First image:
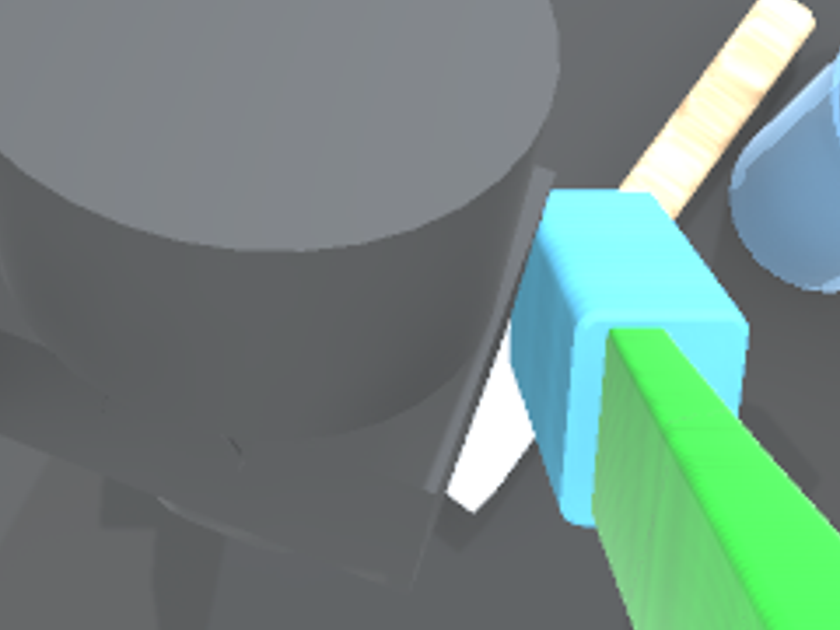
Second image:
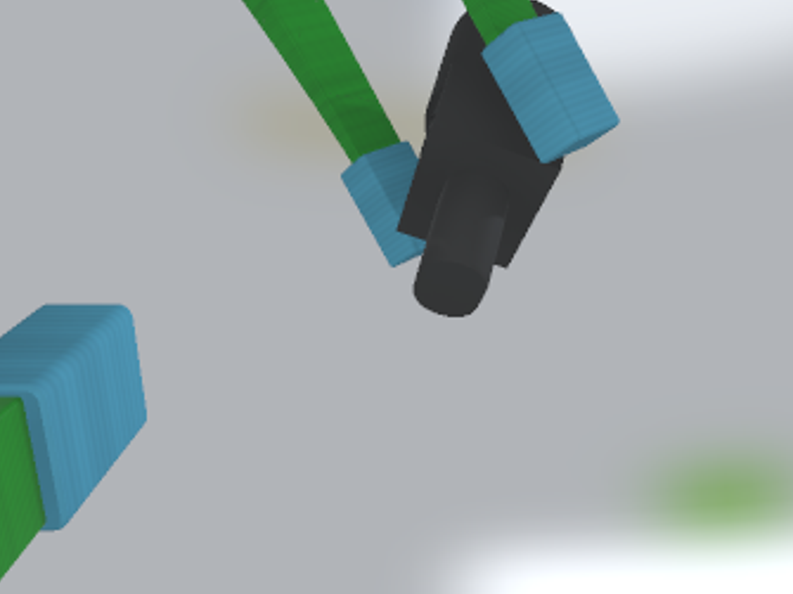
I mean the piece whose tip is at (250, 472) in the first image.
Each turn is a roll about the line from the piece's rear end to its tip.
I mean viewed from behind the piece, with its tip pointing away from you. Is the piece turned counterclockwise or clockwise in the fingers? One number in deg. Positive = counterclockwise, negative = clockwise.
-22
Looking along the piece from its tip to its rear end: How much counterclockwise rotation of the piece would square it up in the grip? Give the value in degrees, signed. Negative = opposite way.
-22
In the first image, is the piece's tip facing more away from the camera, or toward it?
Away
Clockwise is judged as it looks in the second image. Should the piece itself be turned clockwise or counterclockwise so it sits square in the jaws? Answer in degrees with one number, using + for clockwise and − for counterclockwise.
+22
